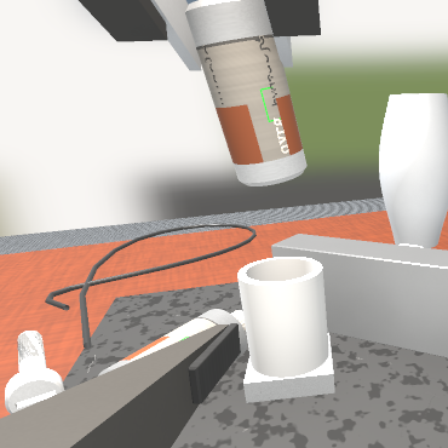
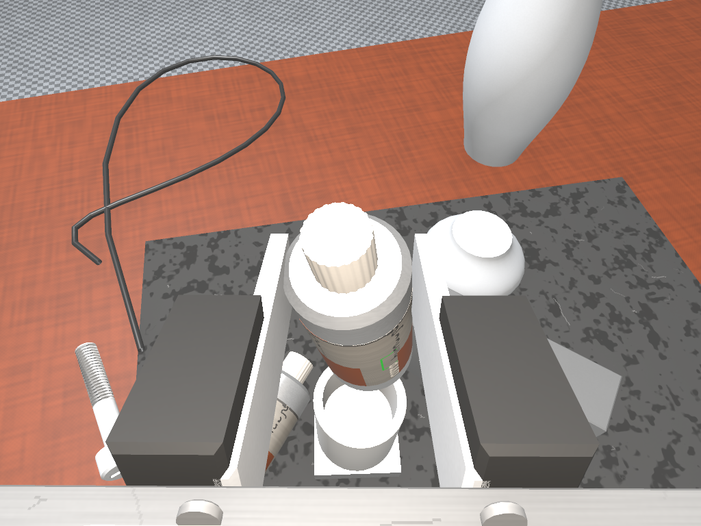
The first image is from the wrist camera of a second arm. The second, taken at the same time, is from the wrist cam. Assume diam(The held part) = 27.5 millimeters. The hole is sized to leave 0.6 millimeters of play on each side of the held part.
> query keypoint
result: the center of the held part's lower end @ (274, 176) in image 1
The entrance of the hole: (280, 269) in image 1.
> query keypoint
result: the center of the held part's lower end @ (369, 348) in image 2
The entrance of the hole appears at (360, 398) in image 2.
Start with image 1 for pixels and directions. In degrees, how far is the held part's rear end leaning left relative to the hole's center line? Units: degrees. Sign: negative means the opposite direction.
9

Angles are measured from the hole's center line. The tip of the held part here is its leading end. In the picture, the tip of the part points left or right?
right

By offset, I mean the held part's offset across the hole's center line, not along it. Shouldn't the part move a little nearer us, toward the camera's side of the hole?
Yes

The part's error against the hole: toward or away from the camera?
Away

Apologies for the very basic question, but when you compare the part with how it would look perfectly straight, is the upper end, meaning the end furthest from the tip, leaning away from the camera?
No

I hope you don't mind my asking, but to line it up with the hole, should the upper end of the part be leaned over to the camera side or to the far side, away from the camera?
Far side
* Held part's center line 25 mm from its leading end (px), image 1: (256, 111)
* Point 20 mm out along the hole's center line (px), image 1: (275, 223)
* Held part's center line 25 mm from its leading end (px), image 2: (361, 321)
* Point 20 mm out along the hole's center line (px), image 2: (362, 380)
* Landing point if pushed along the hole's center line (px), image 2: (363, 389)
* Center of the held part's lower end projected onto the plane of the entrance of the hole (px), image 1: (284, 266)
